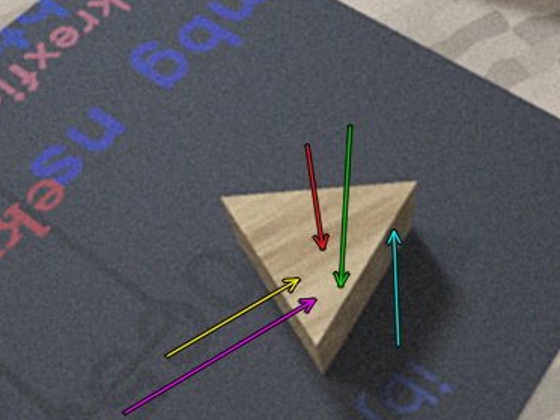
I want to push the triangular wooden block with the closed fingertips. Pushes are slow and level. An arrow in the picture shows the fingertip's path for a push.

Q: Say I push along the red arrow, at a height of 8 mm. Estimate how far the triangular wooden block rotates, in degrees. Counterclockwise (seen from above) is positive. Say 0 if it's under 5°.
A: 0
